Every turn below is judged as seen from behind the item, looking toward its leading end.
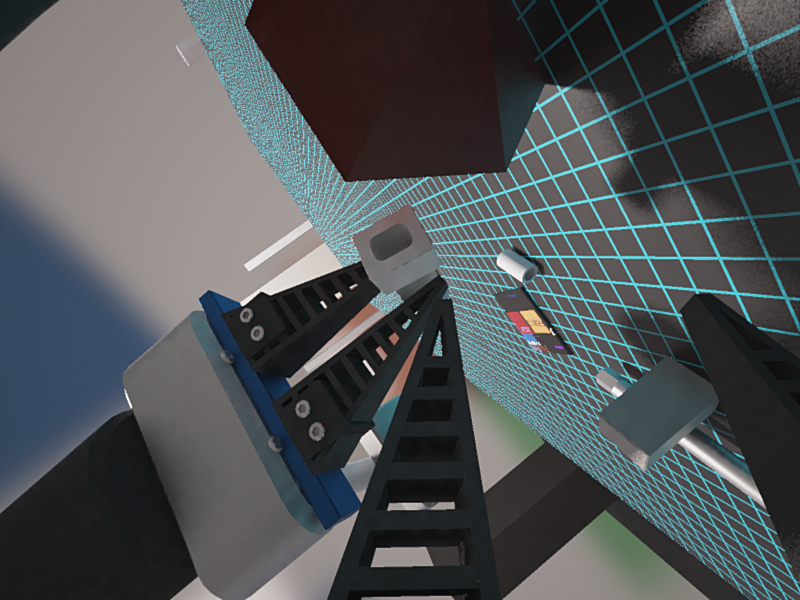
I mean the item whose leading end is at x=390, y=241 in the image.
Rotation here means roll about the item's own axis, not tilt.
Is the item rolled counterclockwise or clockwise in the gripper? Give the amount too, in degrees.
counterclockwise, 13 degrees
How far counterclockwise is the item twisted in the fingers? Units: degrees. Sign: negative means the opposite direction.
13
